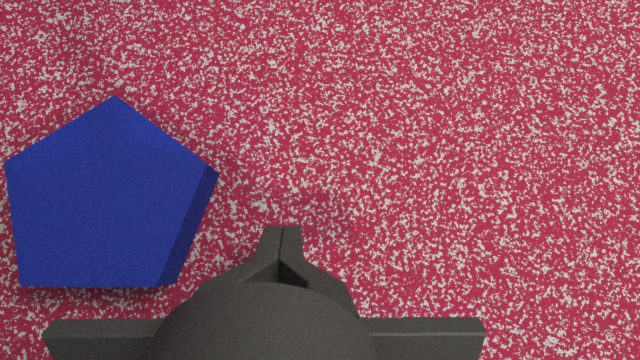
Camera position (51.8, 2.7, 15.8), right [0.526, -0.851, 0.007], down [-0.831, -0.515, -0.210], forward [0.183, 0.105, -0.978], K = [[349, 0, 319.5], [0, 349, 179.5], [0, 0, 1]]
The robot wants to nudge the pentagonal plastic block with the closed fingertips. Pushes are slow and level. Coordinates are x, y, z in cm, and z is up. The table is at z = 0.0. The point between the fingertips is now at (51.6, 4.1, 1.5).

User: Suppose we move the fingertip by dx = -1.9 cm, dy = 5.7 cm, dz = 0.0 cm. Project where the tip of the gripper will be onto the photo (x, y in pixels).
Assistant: (142, 205)

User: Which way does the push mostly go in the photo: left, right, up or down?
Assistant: left

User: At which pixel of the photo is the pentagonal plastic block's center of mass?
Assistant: (114, 199)

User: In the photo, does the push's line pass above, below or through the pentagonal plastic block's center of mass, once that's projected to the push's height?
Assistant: Through it

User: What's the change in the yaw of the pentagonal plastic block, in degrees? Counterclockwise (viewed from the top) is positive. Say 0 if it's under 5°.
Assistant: 0

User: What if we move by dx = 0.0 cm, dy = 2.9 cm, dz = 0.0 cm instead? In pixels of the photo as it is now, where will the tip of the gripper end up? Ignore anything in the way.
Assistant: (225, 202)

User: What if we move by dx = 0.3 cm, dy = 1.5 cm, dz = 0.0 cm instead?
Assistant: (256, 215)
